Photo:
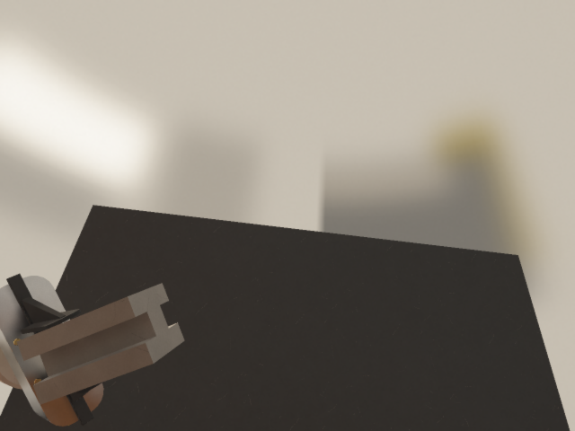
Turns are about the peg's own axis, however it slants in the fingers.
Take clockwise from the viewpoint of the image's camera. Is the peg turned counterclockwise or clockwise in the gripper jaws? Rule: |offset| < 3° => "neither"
Clockwise
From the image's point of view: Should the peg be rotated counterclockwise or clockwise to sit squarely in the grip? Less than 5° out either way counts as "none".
Counterclockwise
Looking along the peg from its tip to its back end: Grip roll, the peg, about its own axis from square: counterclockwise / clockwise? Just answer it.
Clockwise
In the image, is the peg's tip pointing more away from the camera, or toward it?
Toward
